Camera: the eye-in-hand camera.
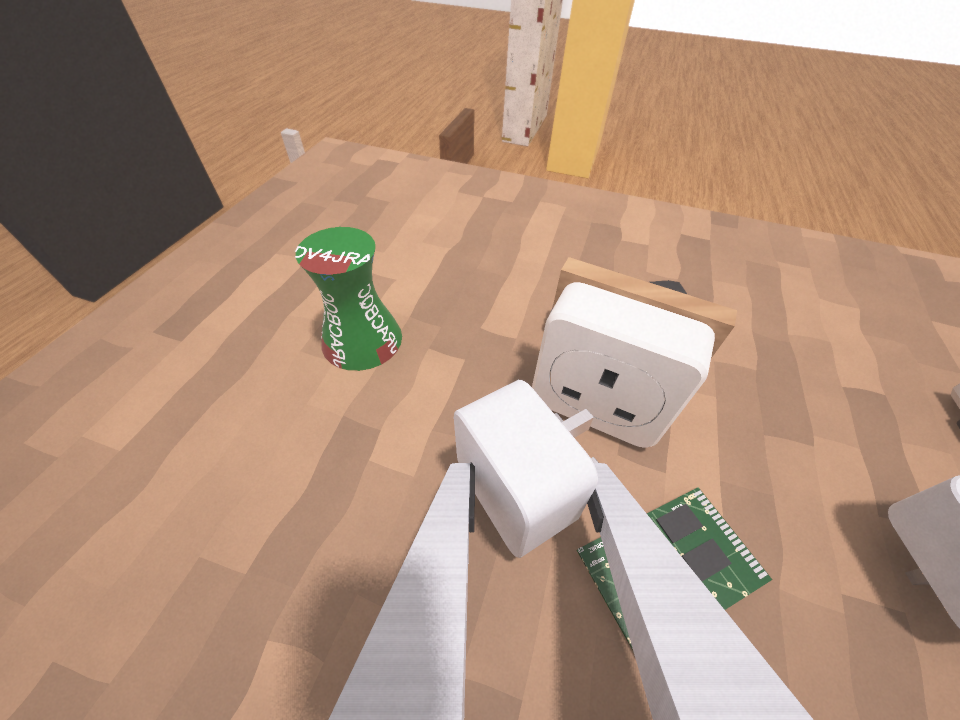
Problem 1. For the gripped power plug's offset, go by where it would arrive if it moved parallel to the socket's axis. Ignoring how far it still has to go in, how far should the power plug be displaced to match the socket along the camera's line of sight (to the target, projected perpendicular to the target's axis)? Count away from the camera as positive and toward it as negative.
-1.6 mm

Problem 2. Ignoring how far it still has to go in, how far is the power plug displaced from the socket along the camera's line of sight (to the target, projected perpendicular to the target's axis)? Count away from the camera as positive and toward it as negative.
+1.6 mm

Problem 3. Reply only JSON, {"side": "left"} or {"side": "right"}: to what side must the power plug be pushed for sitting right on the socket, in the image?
{"side": "right"}

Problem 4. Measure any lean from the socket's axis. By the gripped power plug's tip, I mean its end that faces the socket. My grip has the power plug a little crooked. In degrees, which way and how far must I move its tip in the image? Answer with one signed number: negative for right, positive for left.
32.2°
